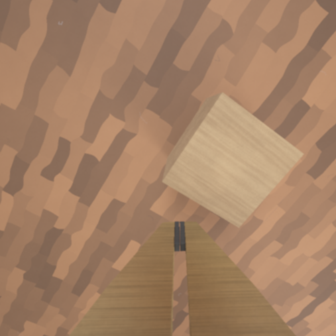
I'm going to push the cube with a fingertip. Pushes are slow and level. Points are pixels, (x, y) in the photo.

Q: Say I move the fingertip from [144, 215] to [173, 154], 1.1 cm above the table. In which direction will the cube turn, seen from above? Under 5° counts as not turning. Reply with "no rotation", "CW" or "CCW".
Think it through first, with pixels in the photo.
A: In the photo, it goes mostly up.
The center of mass is at [220, 156]. Projected to the push's height, it's at [216, 151].
The push's line passes left of the center of mass.
Pushing up, left of the center of mass, turns it clockwise.
Answer: CW
